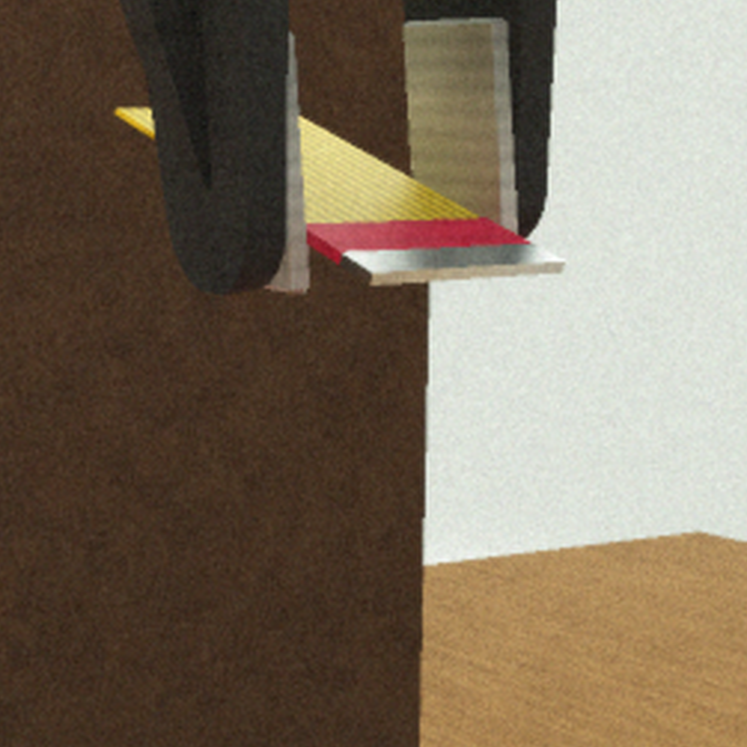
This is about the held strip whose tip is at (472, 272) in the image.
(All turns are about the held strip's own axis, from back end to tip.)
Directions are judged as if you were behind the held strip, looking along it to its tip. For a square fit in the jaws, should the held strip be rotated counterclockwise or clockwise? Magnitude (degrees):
clockwise, 6 degrees

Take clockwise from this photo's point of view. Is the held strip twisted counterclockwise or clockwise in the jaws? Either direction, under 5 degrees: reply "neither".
clockwise
